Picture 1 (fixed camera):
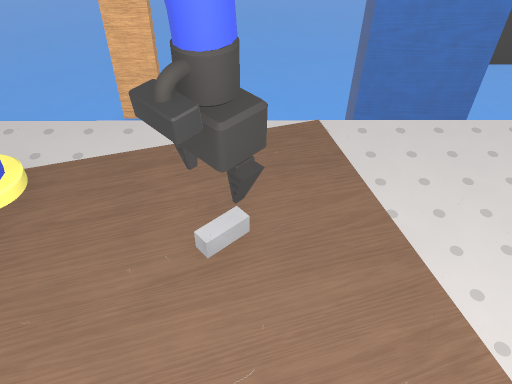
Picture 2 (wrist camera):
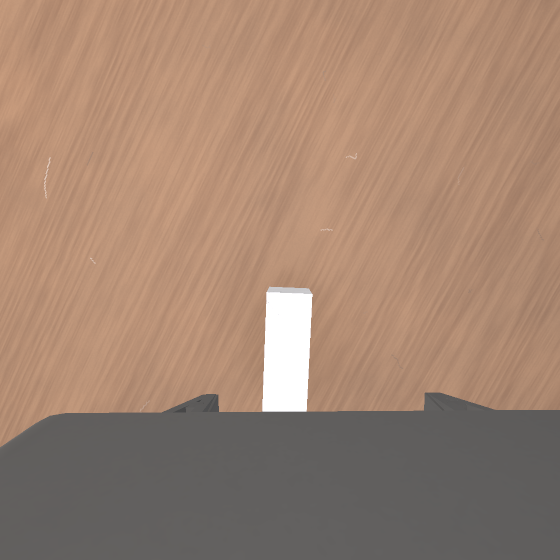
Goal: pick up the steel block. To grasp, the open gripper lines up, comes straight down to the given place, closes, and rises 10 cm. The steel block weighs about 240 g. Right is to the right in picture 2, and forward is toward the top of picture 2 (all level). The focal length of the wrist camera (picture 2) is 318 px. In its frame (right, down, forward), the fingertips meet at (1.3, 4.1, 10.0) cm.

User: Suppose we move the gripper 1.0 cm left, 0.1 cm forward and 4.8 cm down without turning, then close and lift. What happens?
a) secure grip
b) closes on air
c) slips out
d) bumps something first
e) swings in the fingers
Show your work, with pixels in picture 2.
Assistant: Open fingertips: (219, 357) and (357, 356)
Their height above the table: 2.7 cm
Way in: clear.
Between the pads: nothing. They close 0.2 cm short of it.
Answer: b
